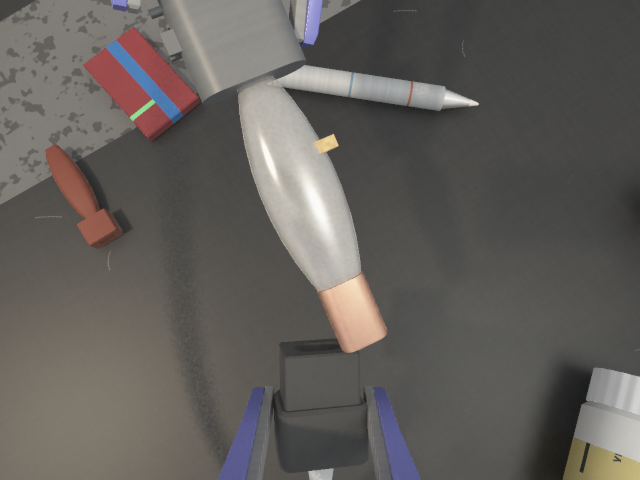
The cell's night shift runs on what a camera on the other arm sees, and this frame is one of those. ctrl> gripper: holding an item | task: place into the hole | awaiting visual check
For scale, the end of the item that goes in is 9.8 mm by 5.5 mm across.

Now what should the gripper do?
Tilt the item's back end 22° right and 3° away from the camera, pivoting on its tip. Move the item 10 mm left and 9 mm away from the camera. Then slide it straight in.
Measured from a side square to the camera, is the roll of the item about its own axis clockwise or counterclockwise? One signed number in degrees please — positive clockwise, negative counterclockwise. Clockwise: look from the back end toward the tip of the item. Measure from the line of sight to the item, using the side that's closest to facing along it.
-8
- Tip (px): (365, 341)
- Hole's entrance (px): (317, 346)
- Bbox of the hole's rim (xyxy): [294, 342, 341, 351]
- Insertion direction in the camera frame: [0.02, 1.00, 0.09]
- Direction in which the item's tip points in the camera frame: [0.39, 0.91, 0.12]
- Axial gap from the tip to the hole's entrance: 4 mm
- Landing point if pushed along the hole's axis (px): (365, 359)
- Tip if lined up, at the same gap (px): (317, 330)
